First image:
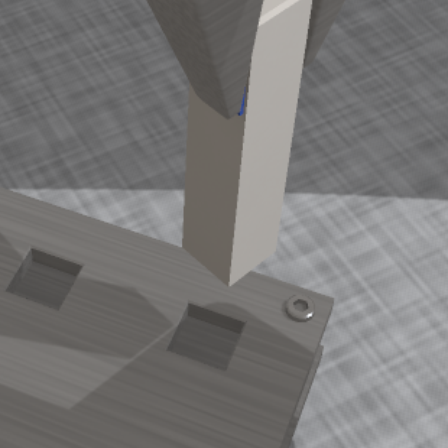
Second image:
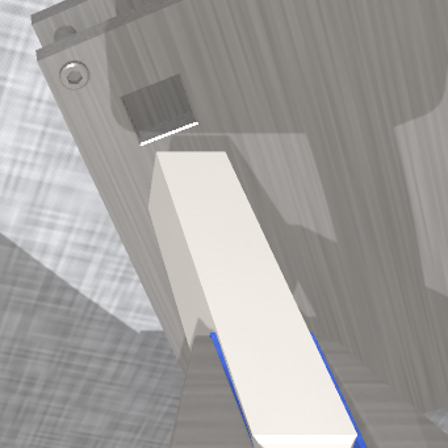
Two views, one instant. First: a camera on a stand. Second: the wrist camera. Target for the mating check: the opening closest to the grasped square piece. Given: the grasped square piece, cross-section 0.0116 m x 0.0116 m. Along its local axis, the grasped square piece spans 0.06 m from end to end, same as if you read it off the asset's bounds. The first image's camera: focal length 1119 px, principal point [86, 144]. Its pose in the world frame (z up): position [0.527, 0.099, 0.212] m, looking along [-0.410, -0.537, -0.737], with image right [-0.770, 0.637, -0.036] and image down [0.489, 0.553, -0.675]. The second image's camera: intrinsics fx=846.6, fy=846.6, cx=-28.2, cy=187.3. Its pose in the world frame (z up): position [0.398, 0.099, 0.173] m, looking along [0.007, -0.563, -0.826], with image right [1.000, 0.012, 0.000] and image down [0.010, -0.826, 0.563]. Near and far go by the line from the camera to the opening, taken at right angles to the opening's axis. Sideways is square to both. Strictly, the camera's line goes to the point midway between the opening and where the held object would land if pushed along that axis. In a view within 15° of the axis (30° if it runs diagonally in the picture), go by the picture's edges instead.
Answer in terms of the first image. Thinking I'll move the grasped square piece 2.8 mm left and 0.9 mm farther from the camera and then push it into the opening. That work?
No. Twist the grasped square piece 25 degrees counterclockwise, as seen from its back end. Then make that move, and guide it straight in.
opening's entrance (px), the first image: [206, 334]
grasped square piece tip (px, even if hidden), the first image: [228, 251]
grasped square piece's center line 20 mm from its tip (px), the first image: [235, 177]
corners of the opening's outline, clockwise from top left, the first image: [188, 301], [244, 321], [224, 369], [166, 348]
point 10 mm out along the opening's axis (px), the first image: [208, 305]
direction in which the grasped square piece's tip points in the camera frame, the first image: [0.04, 0.67, 0.74]
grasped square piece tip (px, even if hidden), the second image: [185, 178]
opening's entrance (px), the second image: [159, 110]
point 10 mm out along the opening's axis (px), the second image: [169, 135]
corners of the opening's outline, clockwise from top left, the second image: [121, 98], [179, 75], [196, 122], [141, 144]
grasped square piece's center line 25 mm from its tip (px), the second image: [220, 271]
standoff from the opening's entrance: 28.7 mm
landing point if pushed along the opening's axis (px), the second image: [155, 99]
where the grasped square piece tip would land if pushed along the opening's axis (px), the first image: [220, 339]
